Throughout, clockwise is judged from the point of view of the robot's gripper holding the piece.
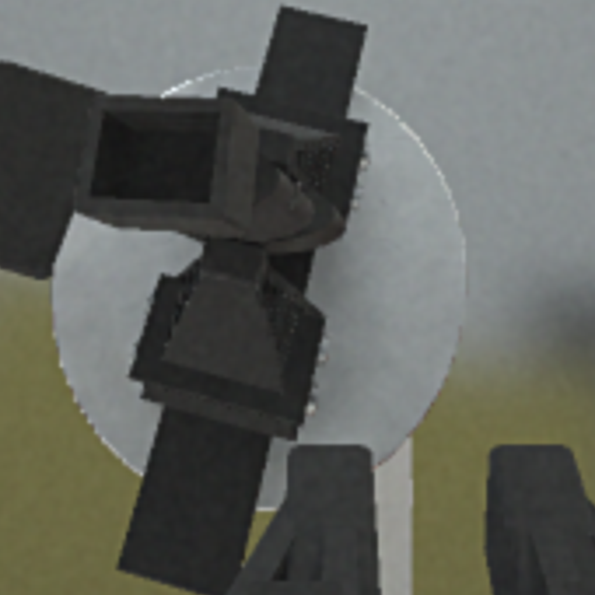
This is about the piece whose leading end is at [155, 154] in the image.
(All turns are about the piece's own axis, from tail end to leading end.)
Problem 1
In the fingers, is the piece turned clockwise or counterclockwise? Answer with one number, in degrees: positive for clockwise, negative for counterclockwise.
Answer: 9
